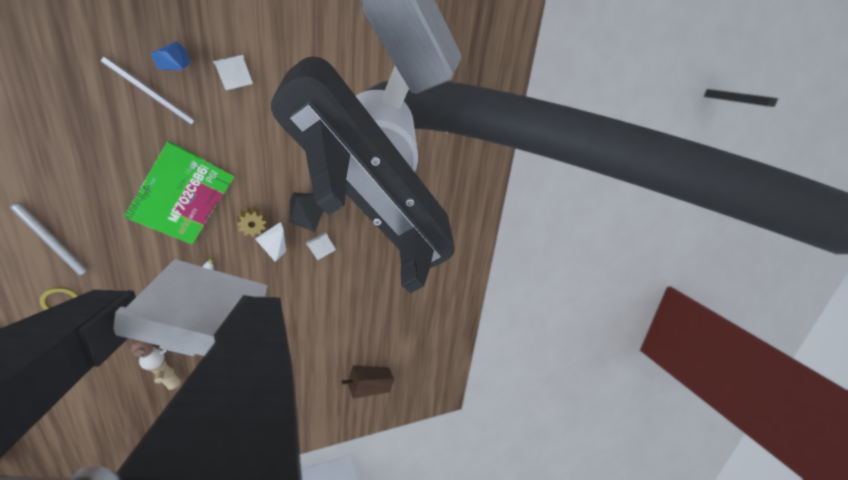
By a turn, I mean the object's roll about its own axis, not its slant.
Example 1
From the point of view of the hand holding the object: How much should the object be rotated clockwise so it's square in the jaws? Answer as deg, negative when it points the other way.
-19

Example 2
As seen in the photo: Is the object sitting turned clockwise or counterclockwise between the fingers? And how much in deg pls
19° clockwise
